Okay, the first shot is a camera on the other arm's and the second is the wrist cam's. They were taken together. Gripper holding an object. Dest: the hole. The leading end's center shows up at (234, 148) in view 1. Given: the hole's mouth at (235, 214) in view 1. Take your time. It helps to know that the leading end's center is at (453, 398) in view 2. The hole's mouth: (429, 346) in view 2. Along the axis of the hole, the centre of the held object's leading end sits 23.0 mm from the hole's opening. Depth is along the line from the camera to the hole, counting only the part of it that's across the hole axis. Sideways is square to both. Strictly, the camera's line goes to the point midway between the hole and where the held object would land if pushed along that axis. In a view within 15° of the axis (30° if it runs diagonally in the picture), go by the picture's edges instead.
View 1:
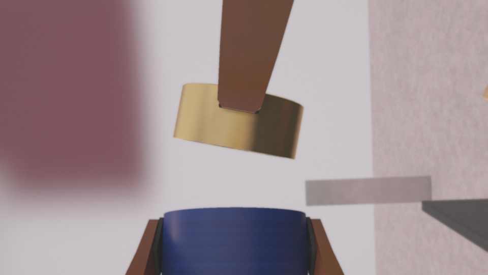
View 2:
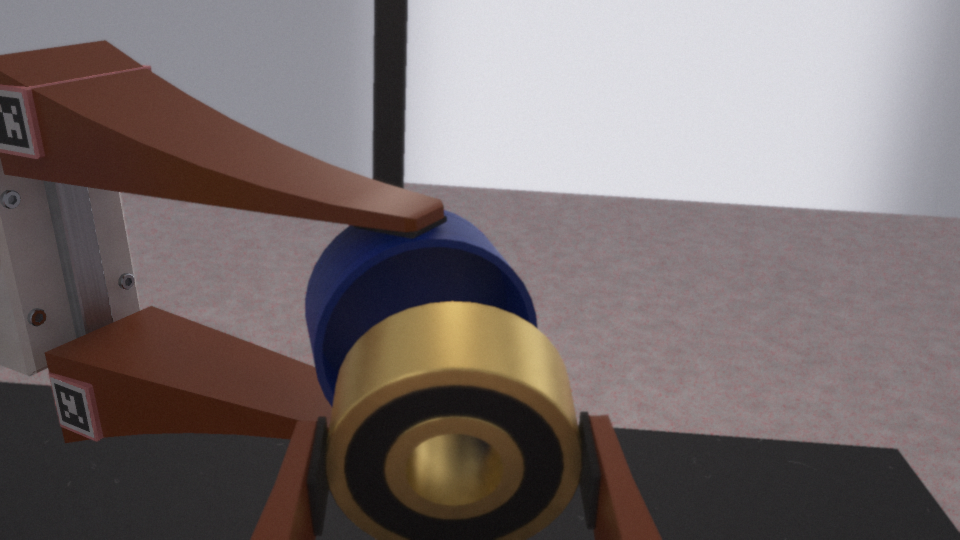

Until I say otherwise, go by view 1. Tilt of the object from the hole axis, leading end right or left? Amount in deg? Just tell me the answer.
Left, 10 degrees

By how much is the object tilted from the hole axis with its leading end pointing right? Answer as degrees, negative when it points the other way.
-10

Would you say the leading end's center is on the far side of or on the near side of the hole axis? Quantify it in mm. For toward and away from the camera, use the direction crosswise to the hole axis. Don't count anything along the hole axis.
Near side, 0.2 mm

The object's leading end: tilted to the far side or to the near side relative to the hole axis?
Far side

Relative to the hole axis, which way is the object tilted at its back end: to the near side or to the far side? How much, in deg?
Near side, 13 degrees
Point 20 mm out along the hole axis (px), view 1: (235, 157)
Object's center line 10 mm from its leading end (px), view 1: (239, 120)
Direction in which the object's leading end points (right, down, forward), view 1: [-0.18, 0.98, -0.04]
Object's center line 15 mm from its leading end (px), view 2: (454, 456)
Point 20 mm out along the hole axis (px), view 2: (451, 392)
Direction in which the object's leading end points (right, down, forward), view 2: [-0.03, -0.53, 0.85]
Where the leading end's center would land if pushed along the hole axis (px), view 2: (428, 345)
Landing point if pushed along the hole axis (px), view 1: (234, 214)
